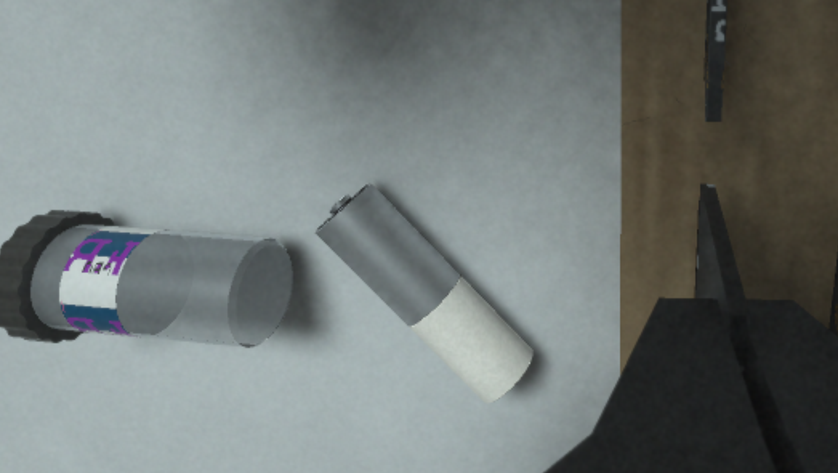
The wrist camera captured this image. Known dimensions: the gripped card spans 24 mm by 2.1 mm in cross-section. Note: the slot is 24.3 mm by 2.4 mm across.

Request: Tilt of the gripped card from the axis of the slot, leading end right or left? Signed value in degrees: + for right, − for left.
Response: -6

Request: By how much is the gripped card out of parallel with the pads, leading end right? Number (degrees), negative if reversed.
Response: 0

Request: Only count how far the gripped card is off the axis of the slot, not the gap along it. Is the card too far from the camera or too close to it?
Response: Too close to the camera, by 8.3 mm.

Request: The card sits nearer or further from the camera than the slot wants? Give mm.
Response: Nearer, 8.3 mm.
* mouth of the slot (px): [703, 264]
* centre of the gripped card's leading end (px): [704, 254]
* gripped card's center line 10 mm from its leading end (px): [711, 292]
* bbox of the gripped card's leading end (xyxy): [694, 183, 714, 321]
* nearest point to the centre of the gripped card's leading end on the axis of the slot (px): [703, 301]
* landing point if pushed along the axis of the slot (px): [703, 221]
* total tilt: 6 deg
